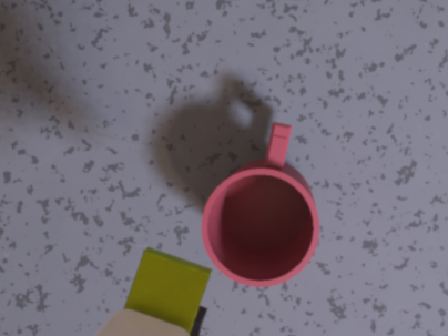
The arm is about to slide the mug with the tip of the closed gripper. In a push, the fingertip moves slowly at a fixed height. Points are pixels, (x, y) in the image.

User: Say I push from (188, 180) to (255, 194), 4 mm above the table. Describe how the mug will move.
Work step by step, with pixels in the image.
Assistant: In the image, it goes mostly right.
The center of mass is at (266, 205). Projected to the push's height, it's at (268, 198).
The push's line passes through the center of mass.
Pushing right, through the center of mass, slides it with almost no turn.
Answer: It slides along with almost no turn.
